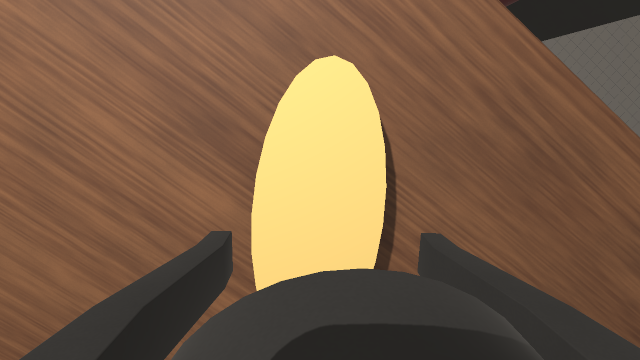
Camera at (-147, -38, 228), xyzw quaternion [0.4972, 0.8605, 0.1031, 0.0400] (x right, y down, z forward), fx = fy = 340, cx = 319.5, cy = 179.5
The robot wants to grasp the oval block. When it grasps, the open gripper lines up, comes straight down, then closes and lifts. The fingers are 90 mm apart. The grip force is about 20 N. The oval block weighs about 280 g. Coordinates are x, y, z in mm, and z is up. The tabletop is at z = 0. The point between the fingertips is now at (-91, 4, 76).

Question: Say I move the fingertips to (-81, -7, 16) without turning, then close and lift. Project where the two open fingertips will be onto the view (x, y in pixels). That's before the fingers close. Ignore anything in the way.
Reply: (230, 217) and (368, 218)

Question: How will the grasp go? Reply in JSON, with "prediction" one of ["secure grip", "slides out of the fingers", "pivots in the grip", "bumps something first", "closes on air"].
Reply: {"prediction": "bumps something first"}

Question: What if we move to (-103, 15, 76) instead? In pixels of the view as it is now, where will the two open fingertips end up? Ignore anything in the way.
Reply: (264, 241) and (451, 242)

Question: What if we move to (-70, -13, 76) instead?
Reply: (180, 269) and (366, 270)
